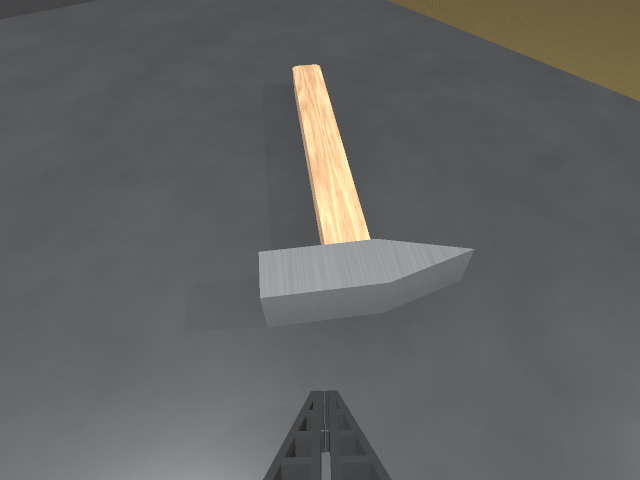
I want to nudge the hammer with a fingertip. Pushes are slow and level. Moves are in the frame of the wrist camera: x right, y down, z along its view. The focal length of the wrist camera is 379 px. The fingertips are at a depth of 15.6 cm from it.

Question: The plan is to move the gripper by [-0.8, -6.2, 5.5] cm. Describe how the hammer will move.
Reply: It slides, and turns clockwise by about 30° (seen from above).
